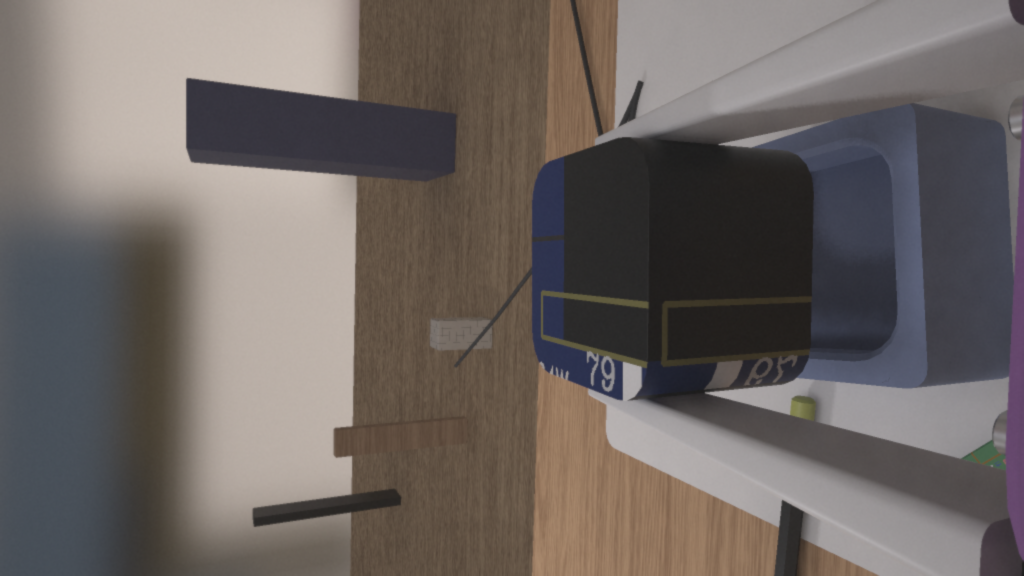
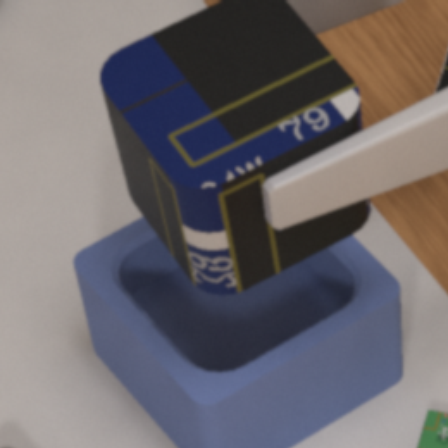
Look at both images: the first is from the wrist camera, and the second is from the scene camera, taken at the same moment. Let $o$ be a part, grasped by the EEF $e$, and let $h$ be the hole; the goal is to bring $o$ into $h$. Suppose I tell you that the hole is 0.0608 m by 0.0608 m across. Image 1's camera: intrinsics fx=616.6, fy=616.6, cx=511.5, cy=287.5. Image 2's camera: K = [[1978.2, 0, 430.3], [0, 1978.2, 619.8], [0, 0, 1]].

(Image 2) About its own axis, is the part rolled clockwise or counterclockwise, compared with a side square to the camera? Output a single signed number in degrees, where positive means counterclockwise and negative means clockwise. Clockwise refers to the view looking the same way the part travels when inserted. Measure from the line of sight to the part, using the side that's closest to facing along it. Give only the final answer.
22

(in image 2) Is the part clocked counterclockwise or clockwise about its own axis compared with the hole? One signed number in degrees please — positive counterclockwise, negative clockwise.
-5

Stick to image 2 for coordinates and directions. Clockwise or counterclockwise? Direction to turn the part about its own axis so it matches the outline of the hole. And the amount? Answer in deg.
5 degrees counterclockwise

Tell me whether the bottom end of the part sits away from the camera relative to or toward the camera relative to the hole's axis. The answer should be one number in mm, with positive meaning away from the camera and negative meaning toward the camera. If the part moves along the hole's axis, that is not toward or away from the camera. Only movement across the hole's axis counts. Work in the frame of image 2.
-2

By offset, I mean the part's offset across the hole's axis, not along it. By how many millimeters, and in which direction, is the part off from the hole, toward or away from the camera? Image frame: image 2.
2 mm toward the camera

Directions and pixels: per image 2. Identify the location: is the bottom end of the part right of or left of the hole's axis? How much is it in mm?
7 mm right

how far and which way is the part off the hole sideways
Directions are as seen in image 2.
7 mm right

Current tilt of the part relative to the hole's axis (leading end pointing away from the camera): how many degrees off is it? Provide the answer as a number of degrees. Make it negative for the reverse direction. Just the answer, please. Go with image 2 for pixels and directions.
3

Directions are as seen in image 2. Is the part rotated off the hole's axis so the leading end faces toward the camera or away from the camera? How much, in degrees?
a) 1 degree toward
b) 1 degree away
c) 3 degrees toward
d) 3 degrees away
d

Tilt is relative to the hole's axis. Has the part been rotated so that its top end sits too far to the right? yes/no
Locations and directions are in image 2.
no

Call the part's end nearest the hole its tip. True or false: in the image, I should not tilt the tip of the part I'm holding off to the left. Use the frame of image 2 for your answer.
False

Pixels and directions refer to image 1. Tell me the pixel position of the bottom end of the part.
[725, 267]

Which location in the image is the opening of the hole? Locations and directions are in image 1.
[795, 255]

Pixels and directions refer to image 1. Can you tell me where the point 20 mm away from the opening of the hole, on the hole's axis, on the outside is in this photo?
[748, 253]

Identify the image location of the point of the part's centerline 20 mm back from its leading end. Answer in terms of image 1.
[666, 268]

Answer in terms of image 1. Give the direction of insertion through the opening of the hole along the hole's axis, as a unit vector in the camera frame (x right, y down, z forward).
[0.90, 0.00, 0.43]

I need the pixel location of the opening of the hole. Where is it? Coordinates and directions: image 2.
[235, 274]

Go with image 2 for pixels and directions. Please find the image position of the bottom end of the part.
[249, 197]

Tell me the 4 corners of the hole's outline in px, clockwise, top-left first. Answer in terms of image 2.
[102, 261], [259, 175], [370, 287], [210, 380]

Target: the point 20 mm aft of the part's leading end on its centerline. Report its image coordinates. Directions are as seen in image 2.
[240, 151]

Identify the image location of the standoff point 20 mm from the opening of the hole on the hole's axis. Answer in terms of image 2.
[229, 230]

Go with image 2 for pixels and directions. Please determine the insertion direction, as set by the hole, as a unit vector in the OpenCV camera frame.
[0.01, 0.53, 0.85]

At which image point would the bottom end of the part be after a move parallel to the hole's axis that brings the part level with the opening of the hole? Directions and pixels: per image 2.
[258, 275]

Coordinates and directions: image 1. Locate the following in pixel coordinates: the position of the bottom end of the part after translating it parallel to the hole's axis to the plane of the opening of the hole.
[810, 269]
